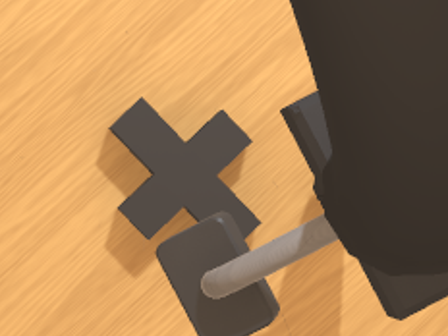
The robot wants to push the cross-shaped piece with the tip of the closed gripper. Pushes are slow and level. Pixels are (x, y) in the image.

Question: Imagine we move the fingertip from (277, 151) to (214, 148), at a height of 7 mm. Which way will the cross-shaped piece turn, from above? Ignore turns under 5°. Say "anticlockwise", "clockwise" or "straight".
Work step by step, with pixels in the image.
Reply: In the image, it goes mostly left.
The center of mass is at (184, 174).
The push's line passes above the center of mass.
Pushing left, above the center of mass, turns it counterclockwise.
Answer: anticlockwise
